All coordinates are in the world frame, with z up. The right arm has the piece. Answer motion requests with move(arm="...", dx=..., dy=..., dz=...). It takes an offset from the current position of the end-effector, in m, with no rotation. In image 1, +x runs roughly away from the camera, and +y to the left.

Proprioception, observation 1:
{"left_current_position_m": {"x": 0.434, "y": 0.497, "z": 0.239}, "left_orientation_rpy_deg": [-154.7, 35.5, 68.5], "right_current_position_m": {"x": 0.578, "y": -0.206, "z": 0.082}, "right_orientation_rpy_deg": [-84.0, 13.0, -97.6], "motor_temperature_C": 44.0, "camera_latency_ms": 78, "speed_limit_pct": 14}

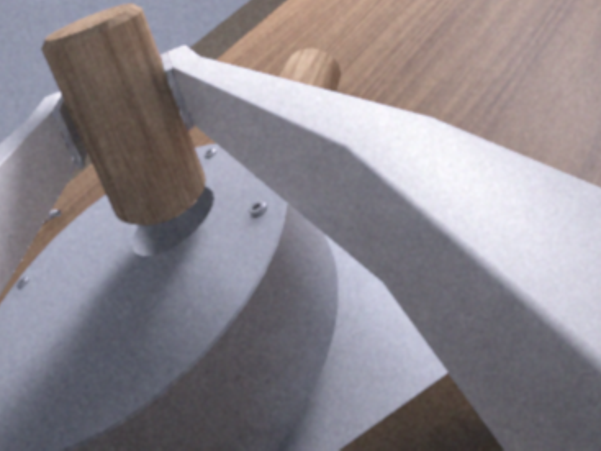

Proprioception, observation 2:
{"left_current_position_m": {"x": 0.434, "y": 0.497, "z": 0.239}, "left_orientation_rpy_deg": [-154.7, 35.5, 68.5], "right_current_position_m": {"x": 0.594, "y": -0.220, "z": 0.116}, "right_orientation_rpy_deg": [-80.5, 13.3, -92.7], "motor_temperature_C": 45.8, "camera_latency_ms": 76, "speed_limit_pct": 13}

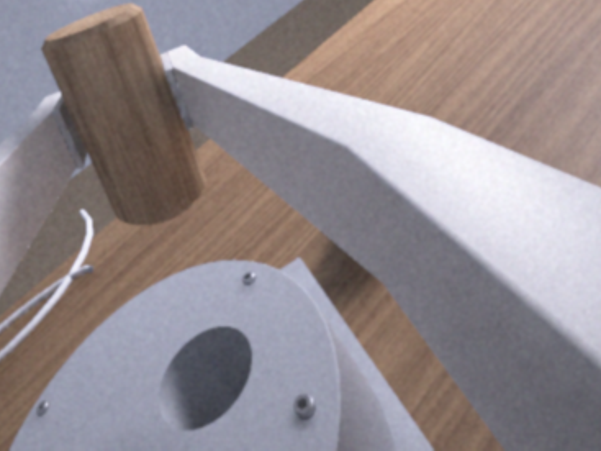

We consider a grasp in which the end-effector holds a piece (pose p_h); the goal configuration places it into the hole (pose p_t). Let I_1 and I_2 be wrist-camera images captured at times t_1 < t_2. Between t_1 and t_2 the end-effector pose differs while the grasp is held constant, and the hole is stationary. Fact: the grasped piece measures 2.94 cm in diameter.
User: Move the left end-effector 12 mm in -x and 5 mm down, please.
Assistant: move(arm="left", dx=-0.012, dy=0.000, dz=-0.005)
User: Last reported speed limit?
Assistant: 13%
